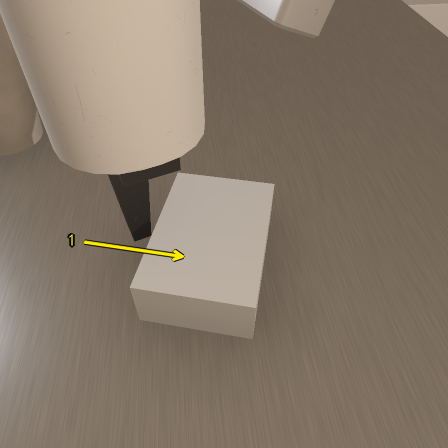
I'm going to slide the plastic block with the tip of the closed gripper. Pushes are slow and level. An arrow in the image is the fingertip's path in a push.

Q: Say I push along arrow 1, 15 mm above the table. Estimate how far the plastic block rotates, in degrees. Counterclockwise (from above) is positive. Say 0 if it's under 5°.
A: 17

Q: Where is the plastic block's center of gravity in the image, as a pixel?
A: (211, 247)
